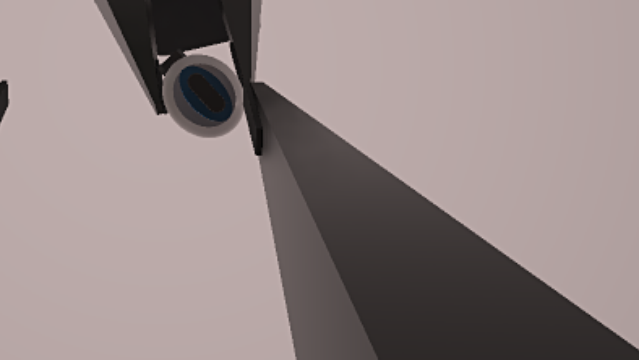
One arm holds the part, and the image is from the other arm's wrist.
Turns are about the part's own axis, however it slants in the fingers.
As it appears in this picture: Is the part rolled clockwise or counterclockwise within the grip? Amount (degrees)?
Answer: 29.7° counterclockwise
